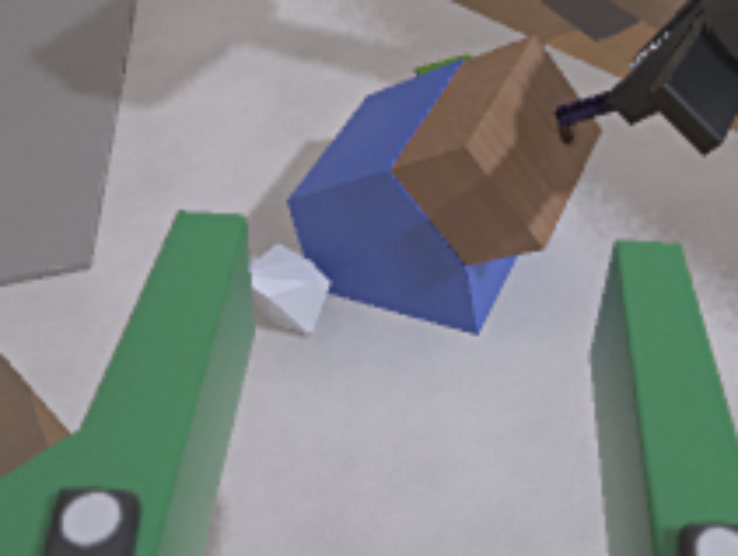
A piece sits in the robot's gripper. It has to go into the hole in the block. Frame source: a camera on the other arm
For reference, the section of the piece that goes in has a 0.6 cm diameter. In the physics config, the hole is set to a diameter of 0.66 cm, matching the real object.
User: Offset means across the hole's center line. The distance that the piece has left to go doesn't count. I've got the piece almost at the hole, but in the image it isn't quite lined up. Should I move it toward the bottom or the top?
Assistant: bottom
